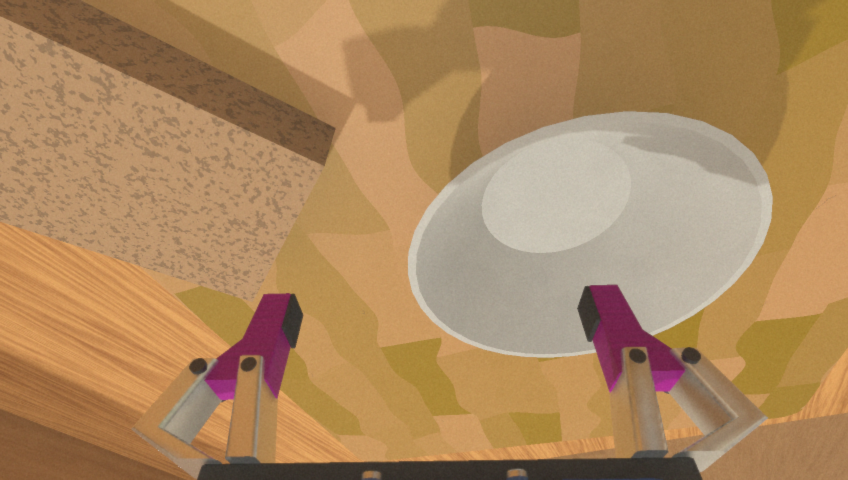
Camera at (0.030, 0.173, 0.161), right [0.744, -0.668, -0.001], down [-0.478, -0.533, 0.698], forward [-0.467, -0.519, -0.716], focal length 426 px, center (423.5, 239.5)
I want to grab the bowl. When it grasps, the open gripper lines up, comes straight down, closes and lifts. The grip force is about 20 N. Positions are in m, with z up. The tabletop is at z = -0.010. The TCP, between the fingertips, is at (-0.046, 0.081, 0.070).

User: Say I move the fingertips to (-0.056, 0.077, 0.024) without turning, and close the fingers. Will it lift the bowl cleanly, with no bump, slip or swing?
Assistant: No

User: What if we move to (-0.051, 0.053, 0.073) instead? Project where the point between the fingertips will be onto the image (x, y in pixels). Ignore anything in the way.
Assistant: (474, 346)

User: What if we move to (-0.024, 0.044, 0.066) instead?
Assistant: (544, 314)
